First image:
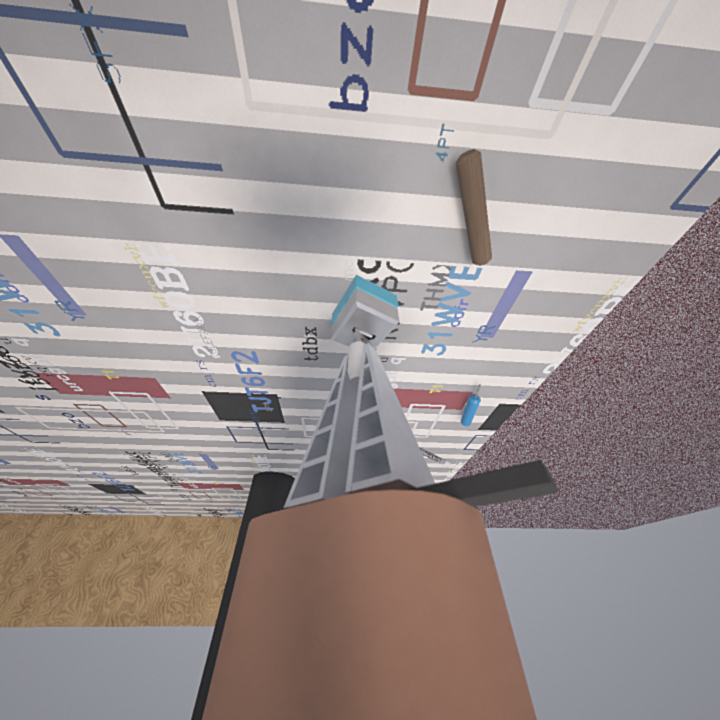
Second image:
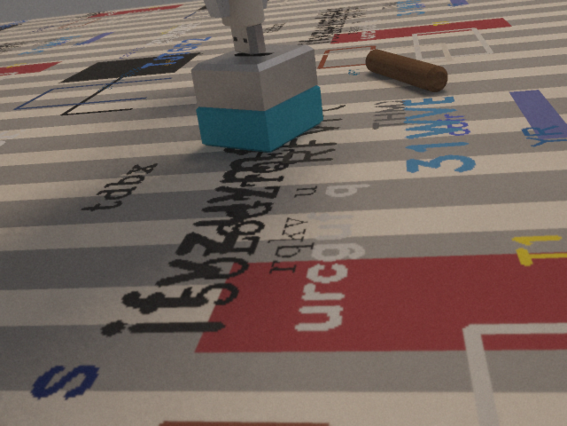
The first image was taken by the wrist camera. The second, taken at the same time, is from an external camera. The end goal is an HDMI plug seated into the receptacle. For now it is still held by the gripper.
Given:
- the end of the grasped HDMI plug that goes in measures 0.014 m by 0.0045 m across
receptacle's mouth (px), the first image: (363, 334)
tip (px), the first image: (362, 338)
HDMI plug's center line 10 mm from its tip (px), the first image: (362, 351)
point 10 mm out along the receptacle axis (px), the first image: (363, 346)
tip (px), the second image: (248, 51)
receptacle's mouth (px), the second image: (251, 54)
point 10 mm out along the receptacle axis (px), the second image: (247, 23)
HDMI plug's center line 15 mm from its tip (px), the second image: (240, 3)
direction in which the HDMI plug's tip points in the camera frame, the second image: [0.15, 0.89, 0.44]
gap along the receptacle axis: 1 mm
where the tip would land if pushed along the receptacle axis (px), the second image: (249, 56)
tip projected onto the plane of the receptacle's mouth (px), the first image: (362, 336)
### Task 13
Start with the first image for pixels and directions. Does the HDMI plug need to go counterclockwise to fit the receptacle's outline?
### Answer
Yes
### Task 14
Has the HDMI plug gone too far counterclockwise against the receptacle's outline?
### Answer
No
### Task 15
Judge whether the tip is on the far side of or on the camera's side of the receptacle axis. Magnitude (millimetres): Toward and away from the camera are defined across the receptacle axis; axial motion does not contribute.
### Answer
far side, 2 mm
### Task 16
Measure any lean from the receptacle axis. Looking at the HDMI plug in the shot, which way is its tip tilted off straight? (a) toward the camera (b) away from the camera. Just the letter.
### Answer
a
